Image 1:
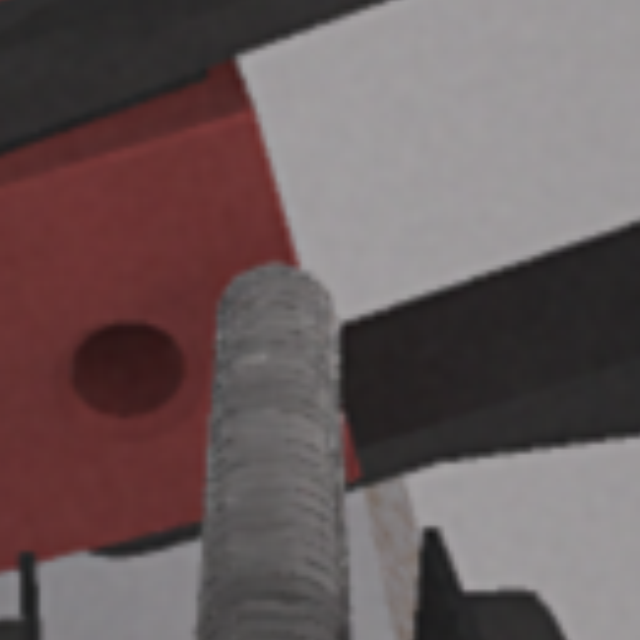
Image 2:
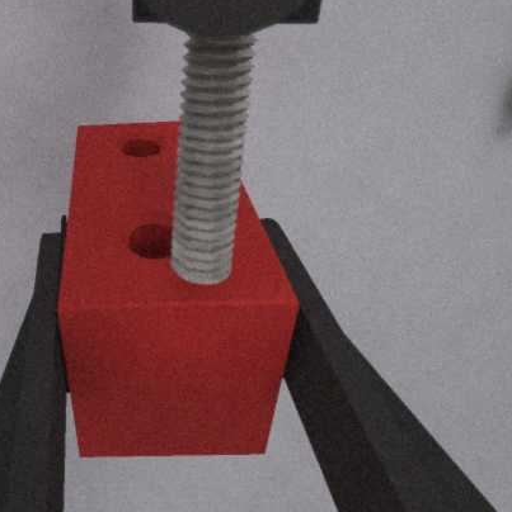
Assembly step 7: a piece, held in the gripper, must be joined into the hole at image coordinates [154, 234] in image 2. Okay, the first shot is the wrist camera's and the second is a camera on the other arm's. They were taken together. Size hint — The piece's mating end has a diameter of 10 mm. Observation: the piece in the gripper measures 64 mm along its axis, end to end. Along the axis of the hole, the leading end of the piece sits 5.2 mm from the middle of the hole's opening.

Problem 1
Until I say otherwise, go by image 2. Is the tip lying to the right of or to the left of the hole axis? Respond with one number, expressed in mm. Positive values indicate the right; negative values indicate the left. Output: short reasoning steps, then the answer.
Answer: Tip at (200, 266), hole at (154, 234)
Gap along the axis ≈ 5.2 mm
Pushed straight in, it lands at (198, 288)
Its miss has a component of 46.0 px to the right
Scale that way ≈ 5.49 px/mm
Offset = 46.0 / 5.49 = 8.4 mm
Answer: 8.4

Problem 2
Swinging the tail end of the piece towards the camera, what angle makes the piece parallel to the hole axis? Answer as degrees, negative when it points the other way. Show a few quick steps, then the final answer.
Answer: Tip at (200, 266)
30 mm back along its center line: (215, 90)
If it were straight, that would be at (211, 102)
The difference has a component of 15.1 px further from the camera
At about 3.0 px/mm, that's 15.1 / 3.0 = 5.0 mm
Its tail end leans asin(5.0 / 30) = 10° that way, so its tip points nearer to the camera
Answer: 10

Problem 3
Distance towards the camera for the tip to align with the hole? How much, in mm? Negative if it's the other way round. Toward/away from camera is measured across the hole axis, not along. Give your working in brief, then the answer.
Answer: Image 2: tip at (200, 266), hole at (154, 234)
Image 1: tip at (276, 312), hole at (129, 381)
Let g be the gap along the axis, d the offset away from image 2's camera, and s the offset to the right in image 2
s ≈ 8.4 mm
In image 2 it looks -5.0 mm out along the axis: 0.75 g + 0.66 d - 0.04 s = -5.0
In image 1 it looks 13.0 mm across the axis (right is positive): -1.0 d + 0.01 s = 13.0
Solving: g = 5.1 mm, d = -12.9 mm
Answer: -12.9

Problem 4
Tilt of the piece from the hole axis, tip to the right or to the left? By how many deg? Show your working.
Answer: Tip at (200, 266)
30 mm back along its center line: (215, 90)
If it were straight, that would be at (211, 102)
The difference has a component of 5.9 px to the right
At about 7.45 px/mm, that's 5.9 / 7.45 = 0.8 mm
Its tail end leans asin(0.8 / 30) = 2° that way, so its tip points to the left
Answer: 2° left
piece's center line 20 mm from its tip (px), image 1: (274, 454)
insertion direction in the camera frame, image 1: [0.00, -0.50, 0.87]
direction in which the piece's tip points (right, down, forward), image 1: [0.17, -0.49, 0.85]
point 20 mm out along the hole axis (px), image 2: (154, 148)
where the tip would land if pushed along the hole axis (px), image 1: (266, 280)
